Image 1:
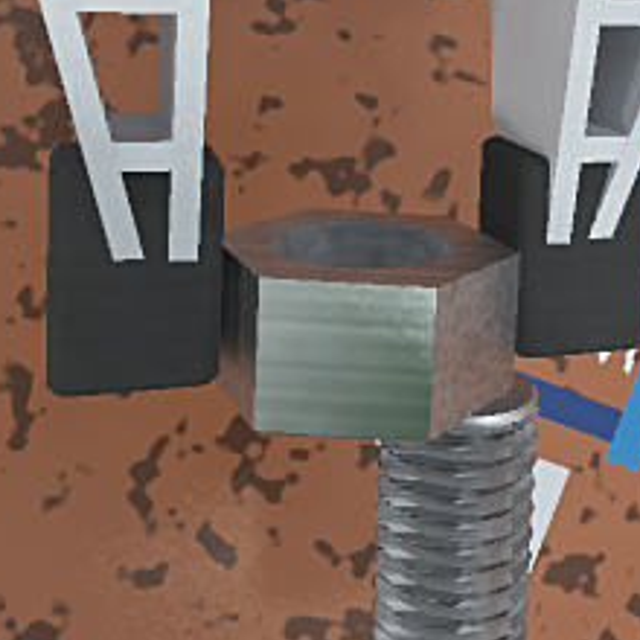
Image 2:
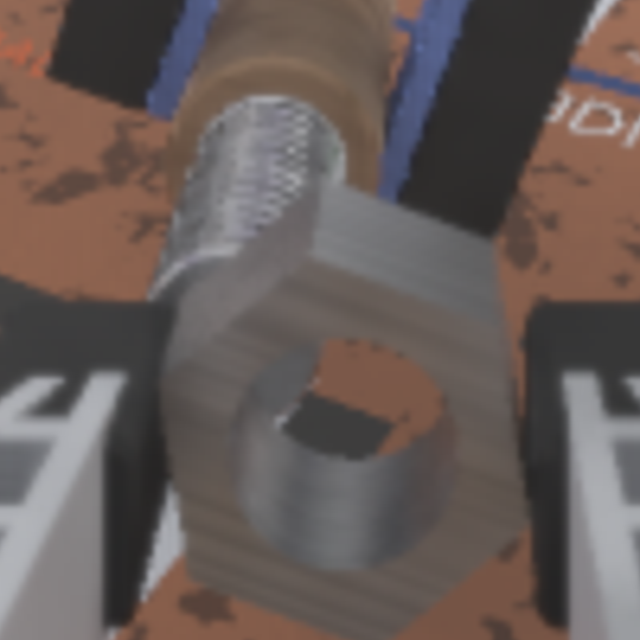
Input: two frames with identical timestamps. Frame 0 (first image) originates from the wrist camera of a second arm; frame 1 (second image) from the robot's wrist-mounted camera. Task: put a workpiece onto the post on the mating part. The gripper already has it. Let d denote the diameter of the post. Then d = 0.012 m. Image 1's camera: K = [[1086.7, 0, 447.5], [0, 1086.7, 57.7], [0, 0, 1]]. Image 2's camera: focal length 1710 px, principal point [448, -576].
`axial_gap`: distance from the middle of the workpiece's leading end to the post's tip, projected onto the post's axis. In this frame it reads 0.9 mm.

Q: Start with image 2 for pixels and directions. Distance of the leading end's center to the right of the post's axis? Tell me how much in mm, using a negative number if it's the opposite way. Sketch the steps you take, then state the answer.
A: Leading end at [354, 354], post at [230, 341]
Gap along the axis ≈ 0.9 mm
Pushed straight on, it lands at [355, 346]
Its miss has a component of 124.0 px to the right
Scale that way ≈ 16.15 px/mm
Offset = 124.0 / 16.15 = 7.7 mm
So: 7.7

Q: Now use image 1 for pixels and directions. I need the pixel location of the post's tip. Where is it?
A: [460, 386]

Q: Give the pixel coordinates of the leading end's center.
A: [358, 382]

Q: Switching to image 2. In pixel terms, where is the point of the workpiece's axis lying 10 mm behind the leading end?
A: [343, 452]

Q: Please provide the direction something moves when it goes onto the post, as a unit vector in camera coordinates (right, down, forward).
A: [0.00, 0.00, 1.00]

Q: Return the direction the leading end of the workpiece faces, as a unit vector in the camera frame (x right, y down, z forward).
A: [0.01, 0.00, 1.00]

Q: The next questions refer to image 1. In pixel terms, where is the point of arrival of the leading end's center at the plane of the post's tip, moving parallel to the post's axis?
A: [357, 394]
